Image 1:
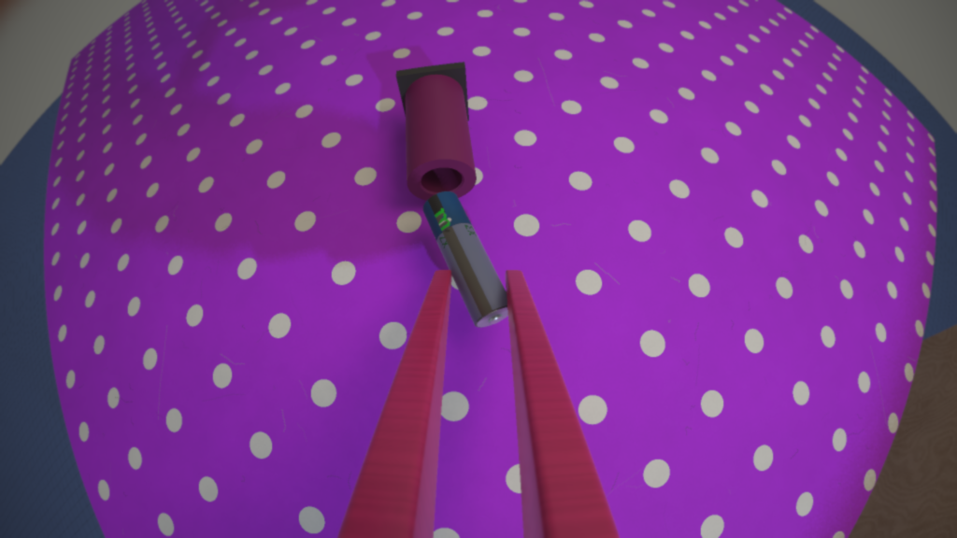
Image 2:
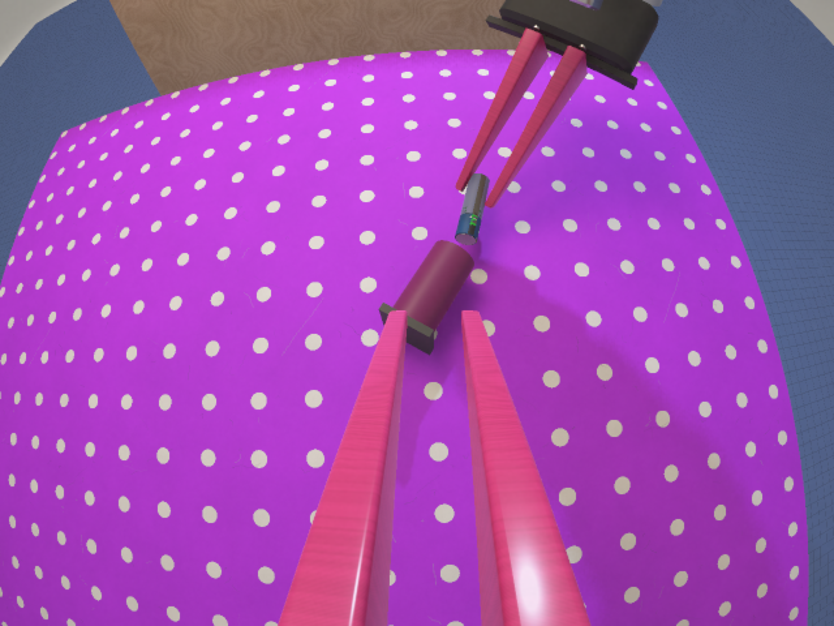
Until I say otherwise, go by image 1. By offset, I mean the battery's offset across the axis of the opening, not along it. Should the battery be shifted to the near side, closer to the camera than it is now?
No
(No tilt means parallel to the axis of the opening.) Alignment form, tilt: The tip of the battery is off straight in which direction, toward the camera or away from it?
The tip is off straight by 2° away from the camera.
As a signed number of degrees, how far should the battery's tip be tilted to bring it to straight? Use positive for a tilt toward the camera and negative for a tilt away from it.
+2°
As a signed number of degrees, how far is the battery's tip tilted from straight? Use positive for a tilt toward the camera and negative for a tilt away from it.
-2°
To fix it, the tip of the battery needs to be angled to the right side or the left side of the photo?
It needs to be angled to the right side.
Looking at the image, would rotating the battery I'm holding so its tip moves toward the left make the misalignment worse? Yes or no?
Yes
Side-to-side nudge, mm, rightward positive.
1 mm
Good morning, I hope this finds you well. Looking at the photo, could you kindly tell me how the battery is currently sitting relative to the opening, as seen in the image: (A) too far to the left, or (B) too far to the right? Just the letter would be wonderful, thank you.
A
